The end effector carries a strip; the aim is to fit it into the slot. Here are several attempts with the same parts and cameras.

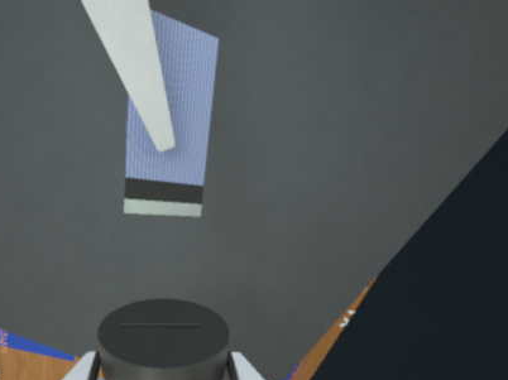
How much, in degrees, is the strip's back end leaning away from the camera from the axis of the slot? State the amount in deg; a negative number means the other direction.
9
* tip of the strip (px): (164, 214)
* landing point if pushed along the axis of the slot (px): (164, 327)

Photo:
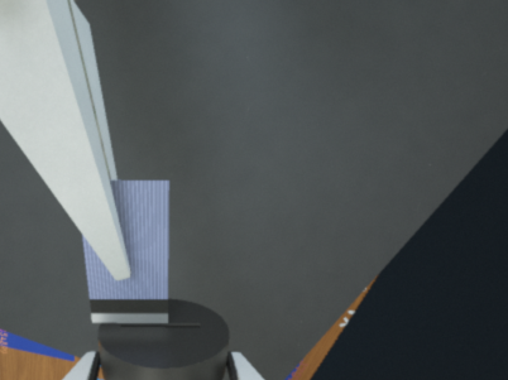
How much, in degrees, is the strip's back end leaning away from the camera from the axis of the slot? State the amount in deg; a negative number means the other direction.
0
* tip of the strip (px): (130, 322)
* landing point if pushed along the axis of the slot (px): (130, 326)

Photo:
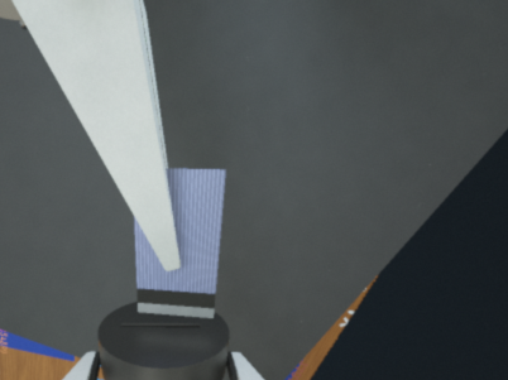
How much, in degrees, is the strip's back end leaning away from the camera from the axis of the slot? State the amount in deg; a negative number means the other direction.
0
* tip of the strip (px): (175, 314)
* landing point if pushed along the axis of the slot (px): (174, 326)

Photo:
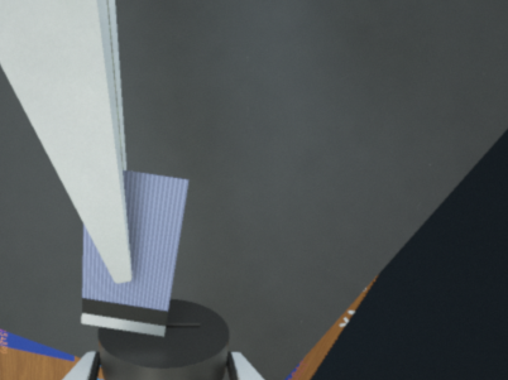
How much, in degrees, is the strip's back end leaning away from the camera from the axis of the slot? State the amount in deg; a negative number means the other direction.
-1
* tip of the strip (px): (122, 329)
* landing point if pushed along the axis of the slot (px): (123, 342)

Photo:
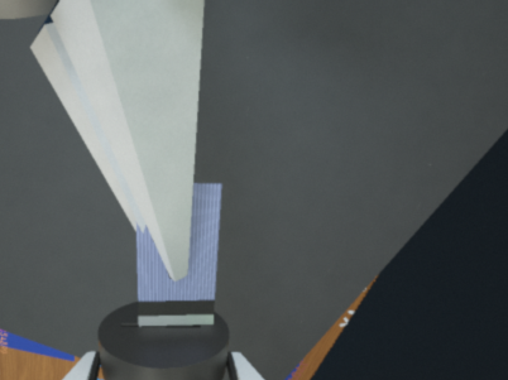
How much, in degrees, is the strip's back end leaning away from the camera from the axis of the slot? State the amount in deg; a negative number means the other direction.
7
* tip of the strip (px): (176, 324)
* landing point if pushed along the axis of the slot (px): (176, 325)

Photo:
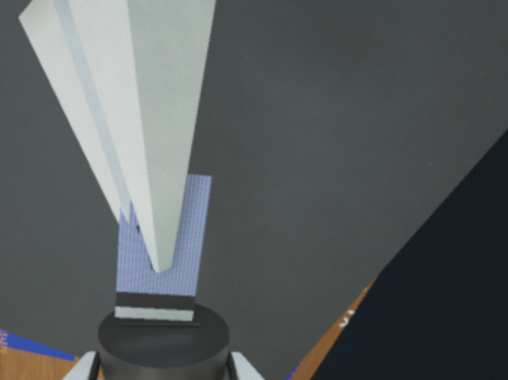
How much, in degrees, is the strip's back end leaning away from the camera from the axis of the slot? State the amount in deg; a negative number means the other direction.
6
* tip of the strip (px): (154, 318)
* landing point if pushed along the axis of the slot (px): (154, 328)

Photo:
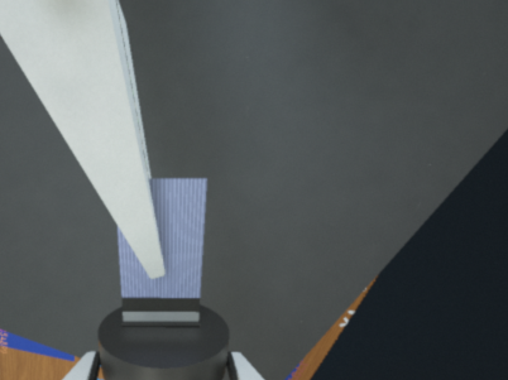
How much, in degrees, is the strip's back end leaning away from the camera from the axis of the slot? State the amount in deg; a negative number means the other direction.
0
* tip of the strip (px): (160, 320)
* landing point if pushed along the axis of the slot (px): (160, 325)

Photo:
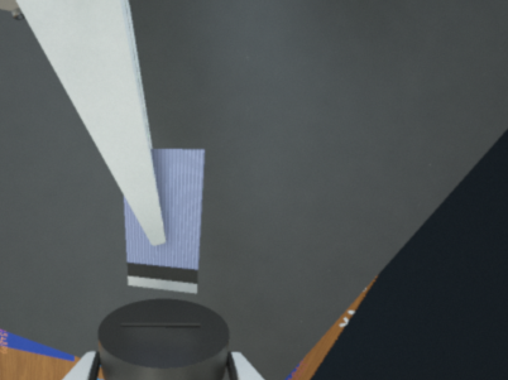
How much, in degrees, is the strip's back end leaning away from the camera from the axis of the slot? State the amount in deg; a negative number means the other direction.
0
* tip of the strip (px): (161, 288)
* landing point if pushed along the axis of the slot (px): (161, 310)
